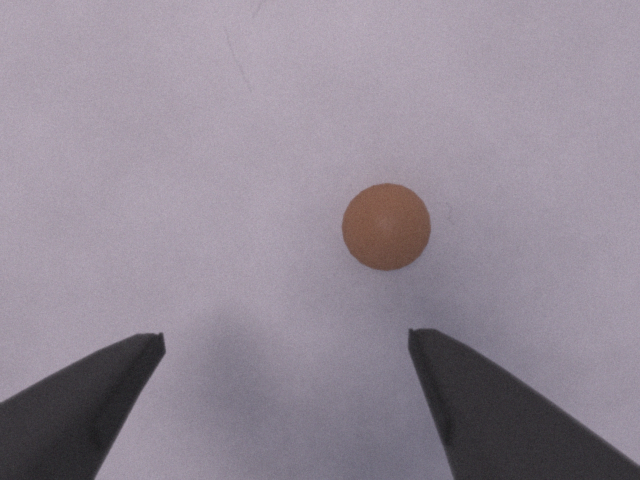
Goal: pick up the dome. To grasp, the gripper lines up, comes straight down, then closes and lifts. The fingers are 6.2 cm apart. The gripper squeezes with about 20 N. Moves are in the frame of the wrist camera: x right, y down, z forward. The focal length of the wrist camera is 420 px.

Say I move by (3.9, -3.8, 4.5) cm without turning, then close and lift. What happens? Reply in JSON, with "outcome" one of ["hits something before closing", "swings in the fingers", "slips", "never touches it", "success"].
{"outcome": "slips"}
